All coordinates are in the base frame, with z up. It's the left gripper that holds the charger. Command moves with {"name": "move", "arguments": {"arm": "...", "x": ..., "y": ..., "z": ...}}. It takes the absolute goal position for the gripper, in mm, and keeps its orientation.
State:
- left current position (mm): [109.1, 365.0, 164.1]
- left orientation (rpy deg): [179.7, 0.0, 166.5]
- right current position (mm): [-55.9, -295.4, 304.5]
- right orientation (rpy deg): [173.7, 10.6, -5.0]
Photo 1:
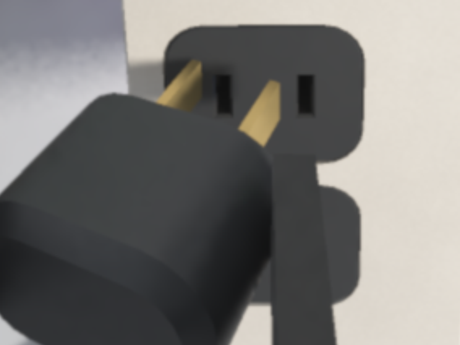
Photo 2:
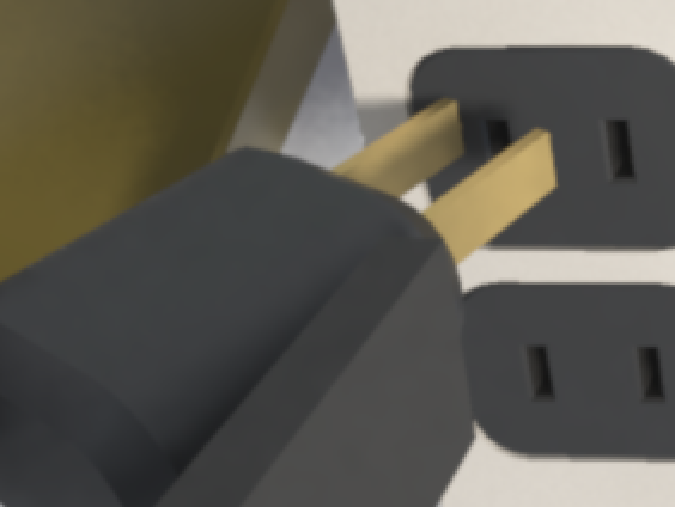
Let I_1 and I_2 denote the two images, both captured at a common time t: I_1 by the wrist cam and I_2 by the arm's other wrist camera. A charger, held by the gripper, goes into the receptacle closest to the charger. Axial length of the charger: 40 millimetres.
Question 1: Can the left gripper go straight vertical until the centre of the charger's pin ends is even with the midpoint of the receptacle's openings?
{"name": "move", "arguments": {"arm": "left", "x": 109.1, "y": 365.0, "z": 161.3}}
